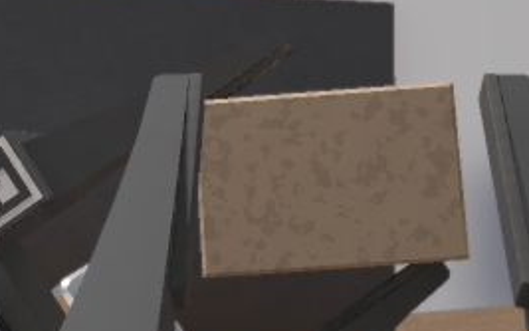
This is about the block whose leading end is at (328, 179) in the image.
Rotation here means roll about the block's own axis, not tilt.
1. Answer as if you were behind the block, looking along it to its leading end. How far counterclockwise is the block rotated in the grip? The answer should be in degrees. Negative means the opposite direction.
31
